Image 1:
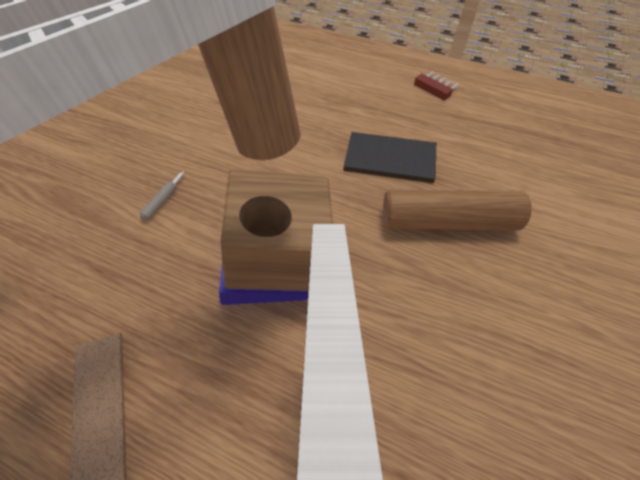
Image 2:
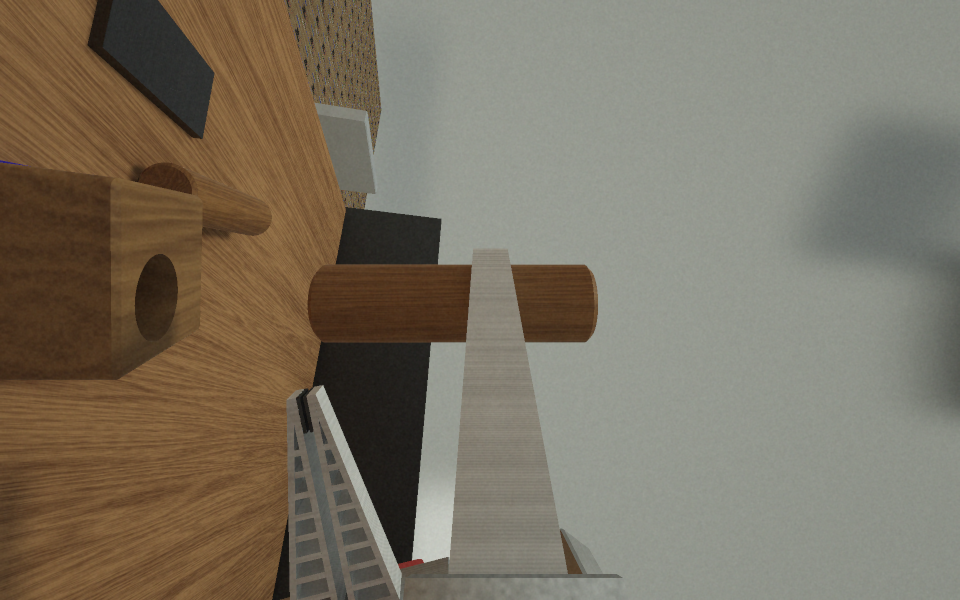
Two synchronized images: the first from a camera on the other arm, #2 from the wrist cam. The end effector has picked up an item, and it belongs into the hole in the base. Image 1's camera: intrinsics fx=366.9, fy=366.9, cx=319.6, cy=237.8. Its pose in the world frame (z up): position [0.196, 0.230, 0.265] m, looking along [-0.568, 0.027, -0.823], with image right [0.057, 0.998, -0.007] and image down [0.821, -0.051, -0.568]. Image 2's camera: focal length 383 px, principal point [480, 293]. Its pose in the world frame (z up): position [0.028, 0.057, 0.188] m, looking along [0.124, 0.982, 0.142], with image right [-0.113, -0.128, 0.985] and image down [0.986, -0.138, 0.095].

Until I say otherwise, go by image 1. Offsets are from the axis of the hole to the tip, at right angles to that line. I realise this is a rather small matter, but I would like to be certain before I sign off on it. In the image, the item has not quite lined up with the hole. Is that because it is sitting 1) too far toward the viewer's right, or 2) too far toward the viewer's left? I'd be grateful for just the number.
2

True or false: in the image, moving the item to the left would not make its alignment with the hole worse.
False

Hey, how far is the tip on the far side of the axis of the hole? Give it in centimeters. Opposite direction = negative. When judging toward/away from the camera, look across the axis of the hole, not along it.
+0.1

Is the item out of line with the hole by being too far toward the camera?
No

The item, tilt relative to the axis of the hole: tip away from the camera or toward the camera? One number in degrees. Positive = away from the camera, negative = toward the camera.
-6

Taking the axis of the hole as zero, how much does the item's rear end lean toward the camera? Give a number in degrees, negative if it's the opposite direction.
-6

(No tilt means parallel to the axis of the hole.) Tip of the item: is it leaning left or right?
Right.

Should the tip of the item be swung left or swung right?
It should be swung left.

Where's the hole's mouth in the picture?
[265, 215]

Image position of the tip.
[269, 142]

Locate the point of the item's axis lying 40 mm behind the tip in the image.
[244, 57]

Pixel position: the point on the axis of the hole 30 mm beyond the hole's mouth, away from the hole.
[268, 180]

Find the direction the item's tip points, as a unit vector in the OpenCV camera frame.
[0.14, 0.65, 0.75]

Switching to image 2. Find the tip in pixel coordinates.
[322, 303]

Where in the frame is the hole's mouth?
[158, 297]

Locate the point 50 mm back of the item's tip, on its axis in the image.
[449, 303]

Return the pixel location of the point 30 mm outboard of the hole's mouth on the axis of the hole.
[254, 302]

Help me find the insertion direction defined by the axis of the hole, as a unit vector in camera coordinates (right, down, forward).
[-0.95, -0.07, -0.32]

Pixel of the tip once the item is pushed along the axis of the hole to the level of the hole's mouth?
[157, 294]

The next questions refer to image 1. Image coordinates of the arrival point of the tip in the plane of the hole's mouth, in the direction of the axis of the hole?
[263, 213]

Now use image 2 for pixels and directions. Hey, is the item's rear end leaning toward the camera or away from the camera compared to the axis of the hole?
toward

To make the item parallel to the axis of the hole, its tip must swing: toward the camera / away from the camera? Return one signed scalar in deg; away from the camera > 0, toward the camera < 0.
-19
